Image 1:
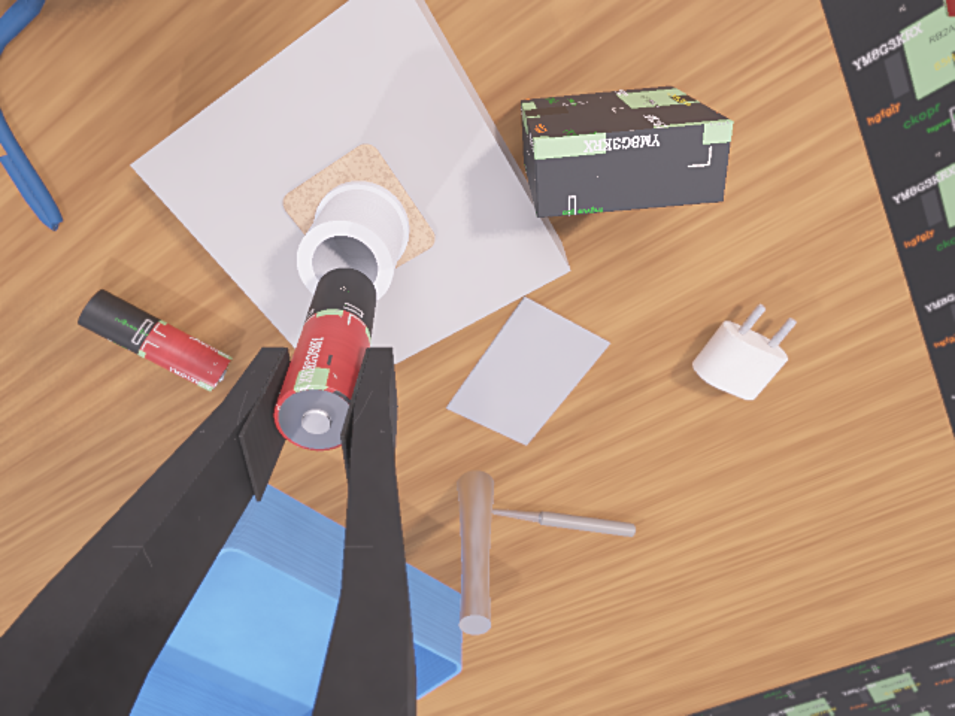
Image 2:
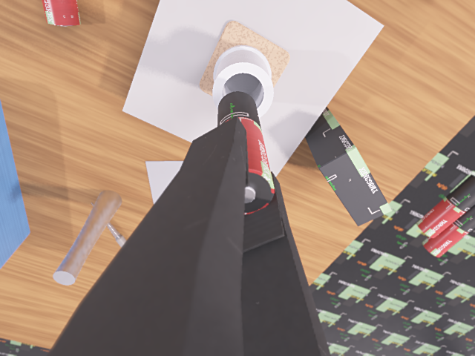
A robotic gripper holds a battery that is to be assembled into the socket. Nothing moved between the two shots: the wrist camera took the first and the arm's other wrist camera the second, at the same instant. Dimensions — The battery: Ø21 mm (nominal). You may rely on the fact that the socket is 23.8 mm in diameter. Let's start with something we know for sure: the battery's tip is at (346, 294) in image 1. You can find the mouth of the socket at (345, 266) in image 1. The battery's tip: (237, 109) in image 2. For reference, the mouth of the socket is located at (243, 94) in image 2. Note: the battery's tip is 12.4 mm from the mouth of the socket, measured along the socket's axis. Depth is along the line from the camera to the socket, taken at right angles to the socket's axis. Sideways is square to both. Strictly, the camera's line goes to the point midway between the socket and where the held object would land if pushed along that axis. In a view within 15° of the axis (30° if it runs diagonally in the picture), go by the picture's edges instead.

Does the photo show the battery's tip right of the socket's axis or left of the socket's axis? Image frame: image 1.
right
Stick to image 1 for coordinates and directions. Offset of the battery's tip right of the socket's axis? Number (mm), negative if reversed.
4.3
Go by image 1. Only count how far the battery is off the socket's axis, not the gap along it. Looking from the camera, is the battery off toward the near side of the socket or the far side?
Far side
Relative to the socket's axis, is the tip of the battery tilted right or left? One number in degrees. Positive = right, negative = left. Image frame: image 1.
-4
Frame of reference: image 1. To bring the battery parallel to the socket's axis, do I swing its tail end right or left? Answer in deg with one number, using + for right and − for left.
-4
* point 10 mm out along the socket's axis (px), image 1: (339, 278)
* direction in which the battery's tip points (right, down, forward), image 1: [-0.08, -0.52, 0.85]
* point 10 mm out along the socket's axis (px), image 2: (243, 100)
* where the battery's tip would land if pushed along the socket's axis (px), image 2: (237, 102)
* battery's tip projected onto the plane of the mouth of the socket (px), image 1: (352, 279)
